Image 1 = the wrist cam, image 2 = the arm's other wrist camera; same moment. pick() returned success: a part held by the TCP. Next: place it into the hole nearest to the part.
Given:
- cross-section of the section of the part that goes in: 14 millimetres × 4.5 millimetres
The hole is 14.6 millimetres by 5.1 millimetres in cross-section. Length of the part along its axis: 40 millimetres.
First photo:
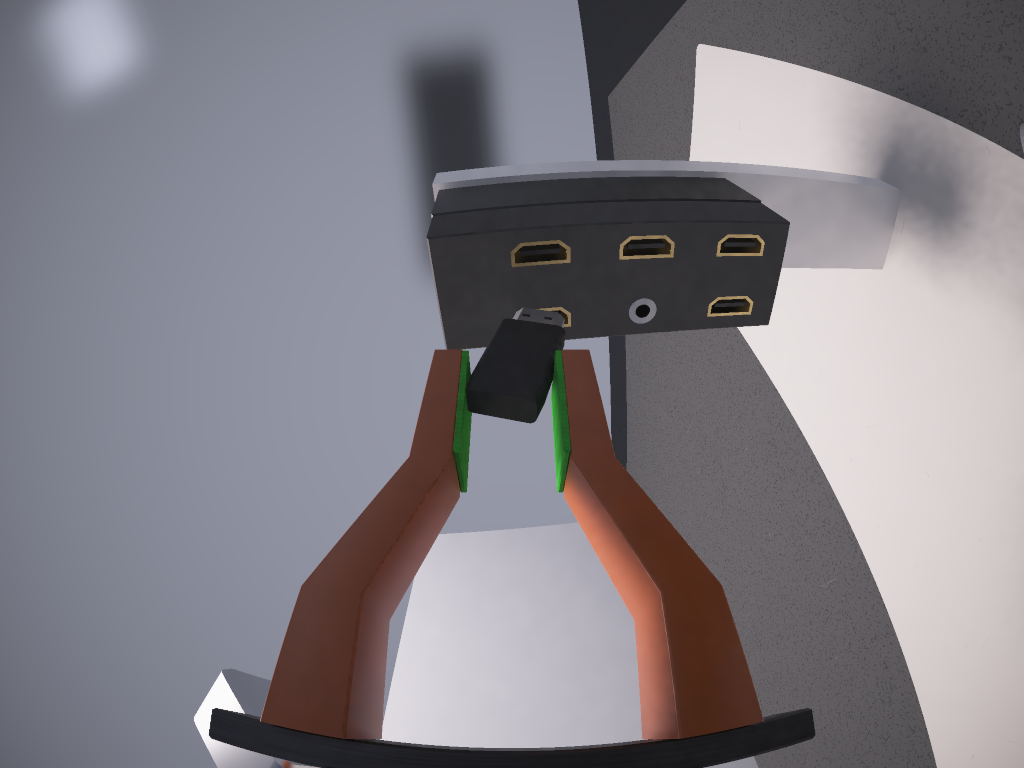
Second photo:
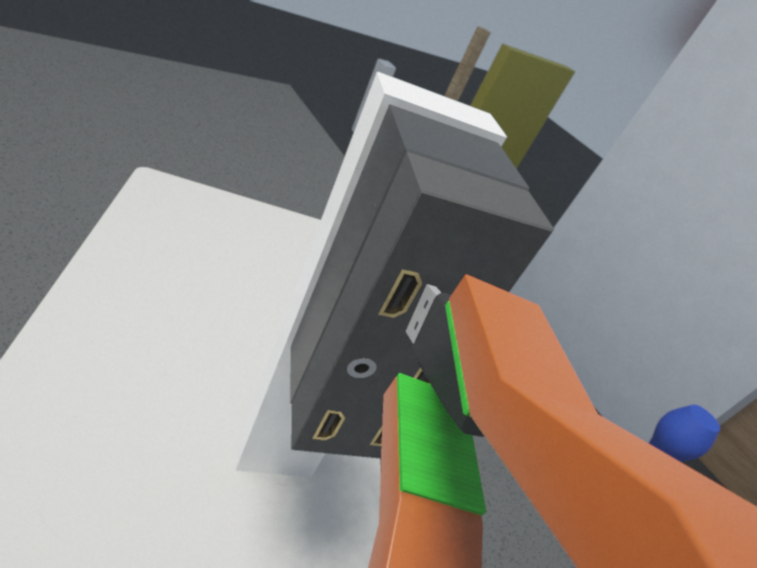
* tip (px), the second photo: (423, 309)

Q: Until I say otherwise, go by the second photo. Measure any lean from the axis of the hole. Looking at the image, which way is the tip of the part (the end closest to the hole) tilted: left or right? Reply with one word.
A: left

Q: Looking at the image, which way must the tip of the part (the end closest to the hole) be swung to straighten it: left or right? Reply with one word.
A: right

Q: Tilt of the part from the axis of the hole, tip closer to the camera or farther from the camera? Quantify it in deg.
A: 15 degrees farther

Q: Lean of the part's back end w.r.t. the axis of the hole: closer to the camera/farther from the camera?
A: closer
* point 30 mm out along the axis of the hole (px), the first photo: (557, 379)
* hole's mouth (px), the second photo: (401, 295)
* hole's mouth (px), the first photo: (543, 318)
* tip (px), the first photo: (540, 316)

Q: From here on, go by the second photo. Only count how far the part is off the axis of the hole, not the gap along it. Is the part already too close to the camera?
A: No

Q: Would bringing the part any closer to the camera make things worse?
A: No
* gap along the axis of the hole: 5.9 mm
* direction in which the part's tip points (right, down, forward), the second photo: [-0.24, -0.38, 0.89]
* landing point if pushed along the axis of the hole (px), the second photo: (419, 294)

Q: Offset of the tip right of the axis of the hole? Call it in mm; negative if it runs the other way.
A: 4.5

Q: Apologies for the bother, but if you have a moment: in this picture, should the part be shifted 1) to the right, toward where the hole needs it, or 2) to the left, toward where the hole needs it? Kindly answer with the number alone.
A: 2

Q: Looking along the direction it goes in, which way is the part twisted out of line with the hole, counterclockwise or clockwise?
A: It's twisted 4° clockwise out of line.

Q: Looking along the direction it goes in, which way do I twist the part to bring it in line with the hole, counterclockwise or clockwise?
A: Twist it 4° counterclockwise.
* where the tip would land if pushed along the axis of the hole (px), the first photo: (538, 306)
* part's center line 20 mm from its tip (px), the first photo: (522, 355)
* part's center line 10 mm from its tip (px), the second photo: (436, 327)

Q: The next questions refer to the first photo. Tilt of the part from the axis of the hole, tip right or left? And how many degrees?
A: 18 degrees right

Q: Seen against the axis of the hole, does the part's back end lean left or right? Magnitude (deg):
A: 18 degrees left
